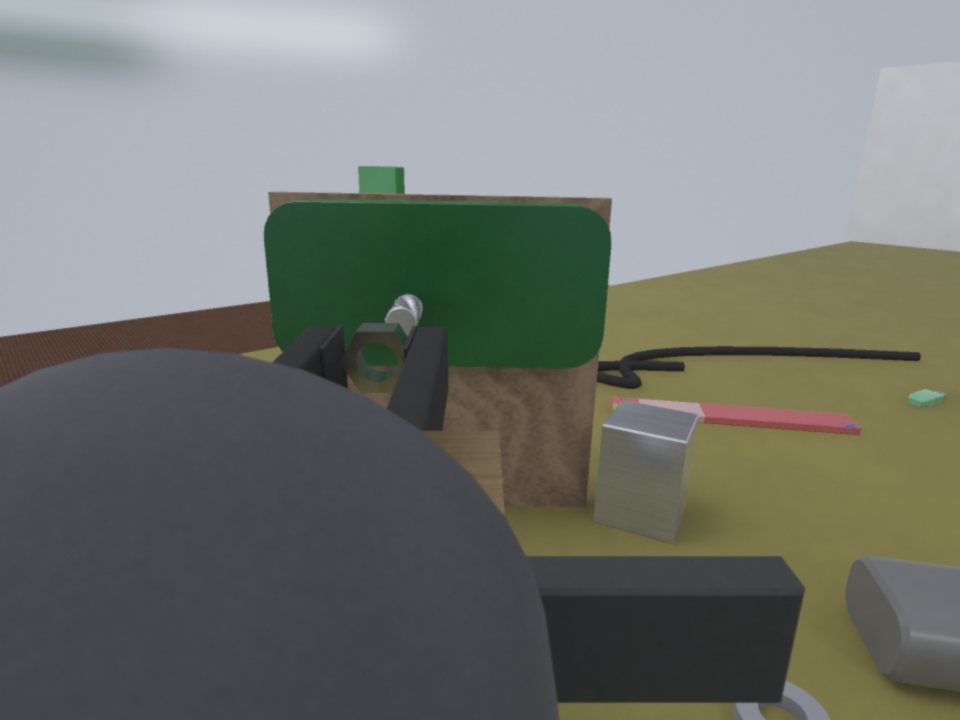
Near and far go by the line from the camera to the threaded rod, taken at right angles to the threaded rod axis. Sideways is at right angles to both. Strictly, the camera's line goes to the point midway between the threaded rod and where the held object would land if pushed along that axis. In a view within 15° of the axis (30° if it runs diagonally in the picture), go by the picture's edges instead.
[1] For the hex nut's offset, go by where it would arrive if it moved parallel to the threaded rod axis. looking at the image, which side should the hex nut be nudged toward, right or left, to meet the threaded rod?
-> right
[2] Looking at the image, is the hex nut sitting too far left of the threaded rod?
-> Yes
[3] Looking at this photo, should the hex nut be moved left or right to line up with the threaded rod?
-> It should be moved right.
